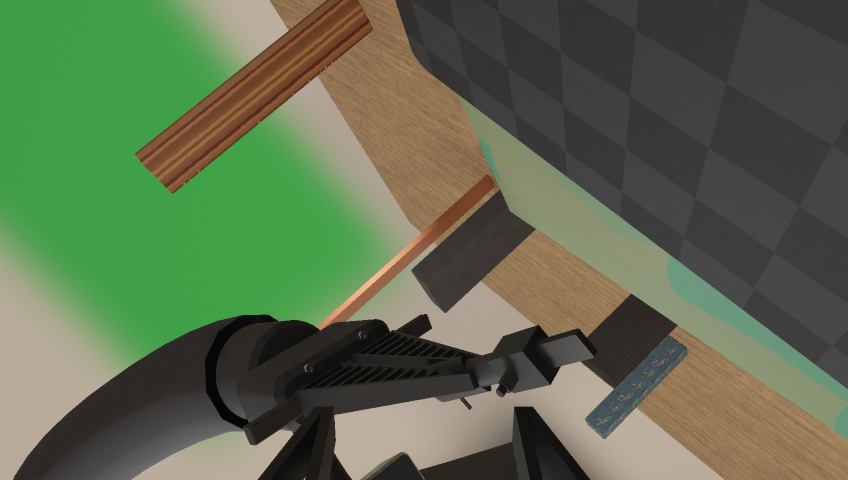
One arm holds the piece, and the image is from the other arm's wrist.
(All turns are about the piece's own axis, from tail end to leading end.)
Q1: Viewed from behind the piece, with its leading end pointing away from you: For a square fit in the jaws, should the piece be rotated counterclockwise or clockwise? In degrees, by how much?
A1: Counterclockwise, 16°
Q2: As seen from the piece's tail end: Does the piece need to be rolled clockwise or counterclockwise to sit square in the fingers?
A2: Counterclockwise
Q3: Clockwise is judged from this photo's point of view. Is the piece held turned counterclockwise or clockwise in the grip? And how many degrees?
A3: Counterclockwise, 16°
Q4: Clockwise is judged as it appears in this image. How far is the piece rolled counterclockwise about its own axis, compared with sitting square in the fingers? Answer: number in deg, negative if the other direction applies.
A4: 16
